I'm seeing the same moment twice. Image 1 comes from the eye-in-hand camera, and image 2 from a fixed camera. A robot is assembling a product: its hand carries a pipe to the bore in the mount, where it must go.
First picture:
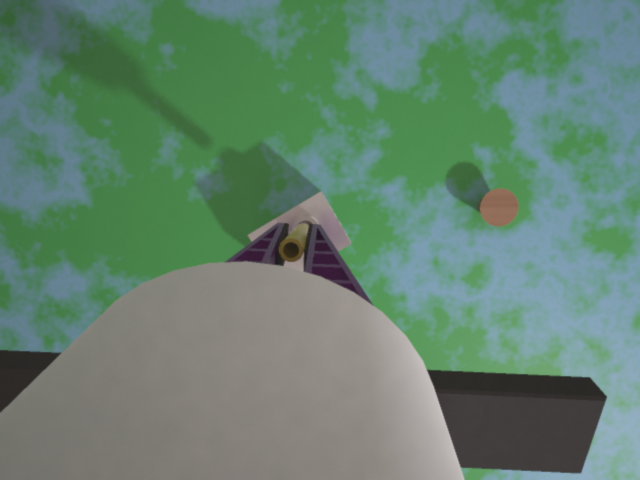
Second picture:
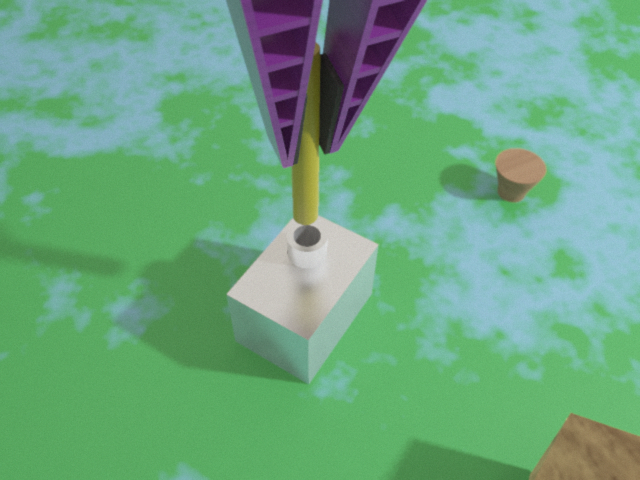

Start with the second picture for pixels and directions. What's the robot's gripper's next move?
It's lined up and straight, so guide it straight in.

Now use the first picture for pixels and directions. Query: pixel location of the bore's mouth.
[305, 229]

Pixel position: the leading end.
[303, 231]

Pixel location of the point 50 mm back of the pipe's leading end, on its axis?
[294, 245]

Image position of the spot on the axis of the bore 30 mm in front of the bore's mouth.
[301, 236]

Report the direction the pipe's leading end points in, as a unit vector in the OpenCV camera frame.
[0.02, -0.12, 0.99]

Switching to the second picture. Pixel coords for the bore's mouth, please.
[307, 235]

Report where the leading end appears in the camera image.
[305, 215]

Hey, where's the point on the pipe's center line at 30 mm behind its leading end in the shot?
[304, 144]

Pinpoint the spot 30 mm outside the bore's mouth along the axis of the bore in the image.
[306, 170]

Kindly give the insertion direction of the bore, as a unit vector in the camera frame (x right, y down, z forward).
[-0.01, 0.62, 0.78]

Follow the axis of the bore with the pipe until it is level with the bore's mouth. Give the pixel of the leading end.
[305, 236]

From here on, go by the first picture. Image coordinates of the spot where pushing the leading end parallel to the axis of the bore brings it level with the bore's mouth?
[304, 229]
